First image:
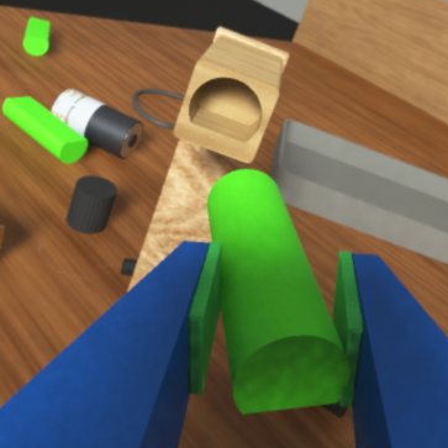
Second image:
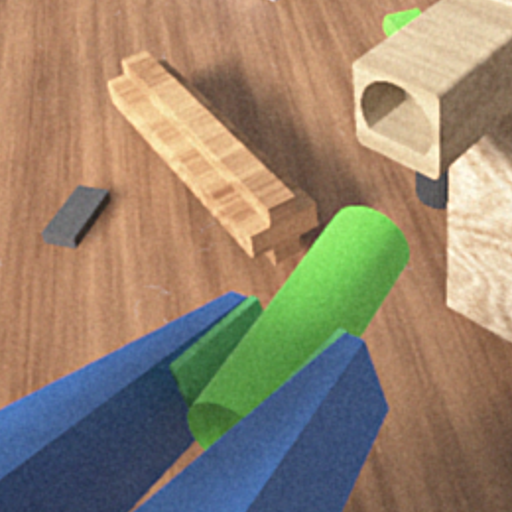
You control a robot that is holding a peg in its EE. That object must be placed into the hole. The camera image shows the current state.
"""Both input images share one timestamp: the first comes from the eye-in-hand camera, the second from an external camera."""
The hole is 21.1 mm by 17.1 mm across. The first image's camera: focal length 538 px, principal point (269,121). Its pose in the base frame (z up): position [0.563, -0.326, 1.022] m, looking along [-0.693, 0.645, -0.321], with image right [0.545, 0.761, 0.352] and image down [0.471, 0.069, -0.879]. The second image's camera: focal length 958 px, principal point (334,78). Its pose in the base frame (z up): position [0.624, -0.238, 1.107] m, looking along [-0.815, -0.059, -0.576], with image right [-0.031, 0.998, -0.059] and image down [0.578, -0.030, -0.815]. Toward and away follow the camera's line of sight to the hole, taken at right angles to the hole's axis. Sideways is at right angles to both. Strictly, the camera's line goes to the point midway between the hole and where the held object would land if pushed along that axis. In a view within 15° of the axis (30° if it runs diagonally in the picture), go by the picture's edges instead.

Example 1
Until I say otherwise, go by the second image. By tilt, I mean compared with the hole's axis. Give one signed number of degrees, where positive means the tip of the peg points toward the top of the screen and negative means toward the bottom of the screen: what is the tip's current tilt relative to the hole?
9
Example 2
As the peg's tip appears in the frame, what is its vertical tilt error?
Tip tilted up
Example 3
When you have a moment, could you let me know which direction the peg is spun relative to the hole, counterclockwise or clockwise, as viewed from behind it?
Counterclockwise
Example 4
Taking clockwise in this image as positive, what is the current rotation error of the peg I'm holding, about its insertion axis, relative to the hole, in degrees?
-18°
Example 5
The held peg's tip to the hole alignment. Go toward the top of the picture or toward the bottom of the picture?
up
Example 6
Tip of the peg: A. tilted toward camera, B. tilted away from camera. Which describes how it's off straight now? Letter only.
B
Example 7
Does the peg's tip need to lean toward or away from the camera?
It needs to lean toward the camera.
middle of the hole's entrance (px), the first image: (225,113)
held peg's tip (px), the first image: (244,202)
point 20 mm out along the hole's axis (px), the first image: (214,138)
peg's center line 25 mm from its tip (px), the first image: (260,263)
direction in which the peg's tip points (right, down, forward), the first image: [-0.18, -0.36, 0.92]
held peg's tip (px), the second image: (370,241)
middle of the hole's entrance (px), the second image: (395,120)
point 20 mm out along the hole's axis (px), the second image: (339,165)
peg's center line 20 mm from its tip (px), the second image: (327,303)
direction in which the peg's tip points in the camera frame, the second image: [0.46, -0.50, 0.73]
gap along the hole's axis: 25.3 mm
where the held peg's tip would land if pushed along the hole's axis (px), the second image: (439,178)
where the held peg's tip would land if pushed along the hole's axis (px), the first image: (252,162)
